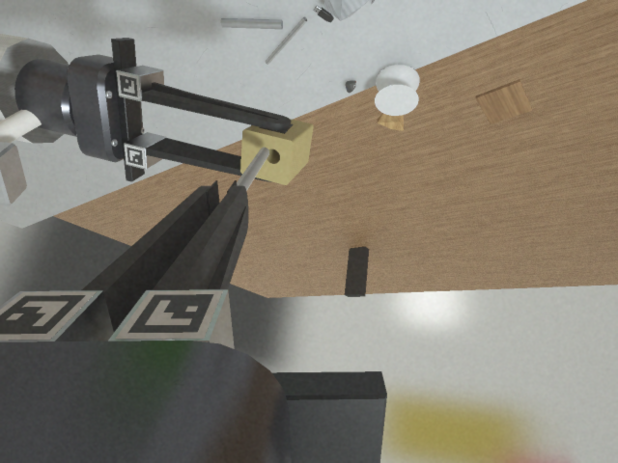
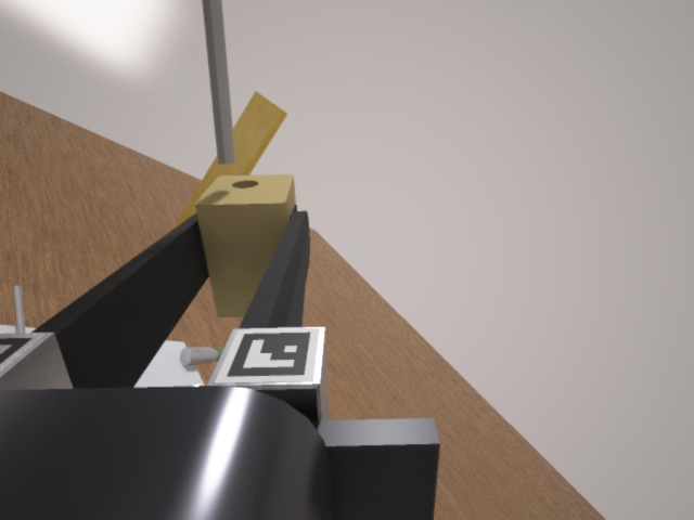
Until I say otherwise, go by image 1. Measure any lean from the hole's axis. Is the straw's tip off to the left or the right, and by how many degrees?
The left, 9.7°
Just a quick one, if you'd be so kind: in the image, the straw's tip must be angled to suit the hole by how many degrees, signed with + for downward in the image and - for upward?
+2.4°
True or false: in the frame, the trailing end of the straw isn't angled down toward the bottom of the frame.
False
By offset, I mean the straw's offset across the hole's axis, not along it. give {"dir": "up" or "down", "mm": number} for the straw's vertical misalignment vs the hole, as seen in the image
{"dir": "up", "mm": 5.6}
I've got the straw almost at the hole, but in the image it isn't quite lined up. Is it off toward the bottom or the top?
top
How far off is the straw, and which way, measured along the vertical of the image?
5.6 mm toward the top
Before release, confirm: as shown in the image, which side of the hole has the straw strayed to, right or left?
Left
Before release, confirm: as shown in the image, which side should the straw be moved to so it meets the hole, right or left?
Right
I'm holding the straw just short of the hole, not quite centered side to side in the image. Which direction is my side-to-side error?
Leftward.
